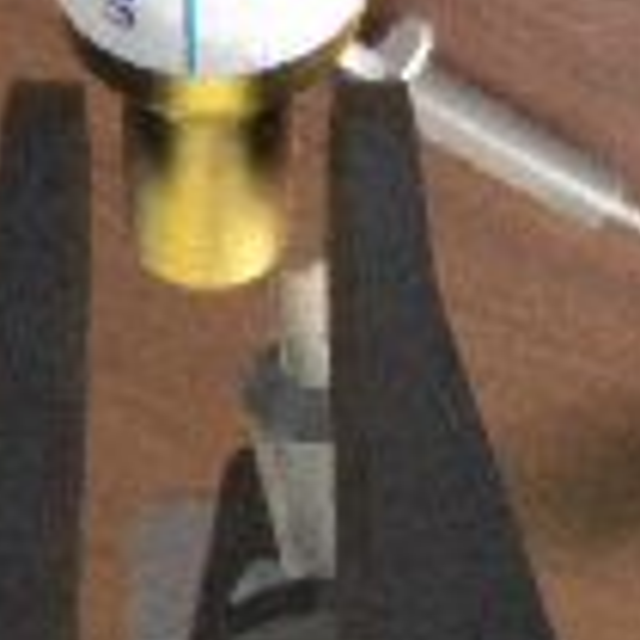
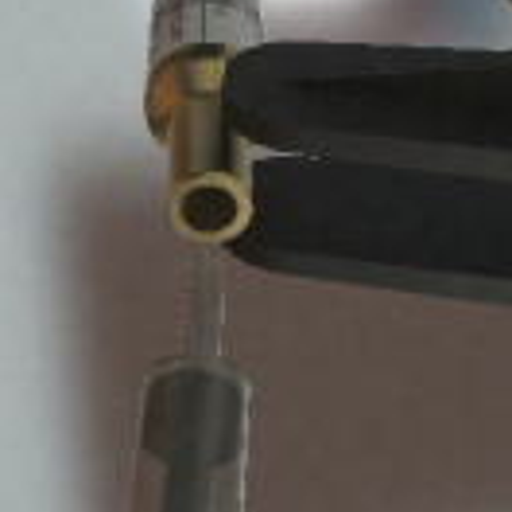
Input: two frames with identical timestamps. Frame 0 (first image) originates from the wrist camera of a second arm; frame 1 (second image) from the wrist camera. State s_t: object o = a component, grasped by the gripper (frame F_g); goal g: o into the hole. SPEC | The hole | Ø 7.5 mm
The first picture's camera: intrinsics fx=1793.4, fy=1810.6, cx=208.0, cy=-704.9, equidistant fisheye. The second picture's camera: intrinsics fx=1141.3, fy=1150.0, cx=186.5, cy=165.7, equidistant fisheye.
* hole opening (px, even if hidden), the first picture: (208, 225)
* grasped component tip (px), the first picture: (296, 250)
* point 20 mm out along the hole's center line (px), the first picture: (208, 369)
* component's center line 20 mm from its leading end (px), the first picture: (317, 374)
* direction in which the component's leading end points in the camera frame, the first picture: [-0.12, -0.87, -0.48]
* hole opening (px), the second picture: (209, 209)
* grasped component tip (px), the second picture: (208, 262)
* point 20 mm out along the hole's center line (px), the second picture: (210, 313)
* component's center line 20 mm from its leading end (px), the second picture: (196, 384)
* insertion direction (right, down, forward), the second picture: [0.01, -0.56, 0.83]
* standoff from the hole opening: 3.1 mm
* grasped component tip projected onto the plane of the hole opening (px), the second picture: (207, 248)
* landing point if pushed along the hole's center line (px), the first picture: (298, 225)
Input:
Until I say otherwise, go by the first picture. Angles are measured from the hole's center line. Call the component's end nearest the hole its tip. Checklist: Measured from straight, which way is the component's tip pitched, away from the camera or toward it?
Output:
The tip is pitched 4.1° toward the camera.
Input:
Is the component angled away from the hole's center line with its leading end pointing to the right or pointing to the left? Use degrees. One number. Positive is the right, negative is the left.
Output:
-6.5
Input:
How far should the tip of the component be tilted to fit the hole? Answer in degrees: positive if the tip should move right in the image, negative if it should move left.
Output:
+6.5°
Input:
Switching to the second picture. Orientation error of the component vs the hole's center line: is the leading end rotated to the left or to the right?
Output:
right
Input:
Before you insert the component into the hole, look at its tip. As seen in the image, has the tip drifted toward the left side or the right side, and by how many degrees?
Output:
The right side, 4.1 degrees
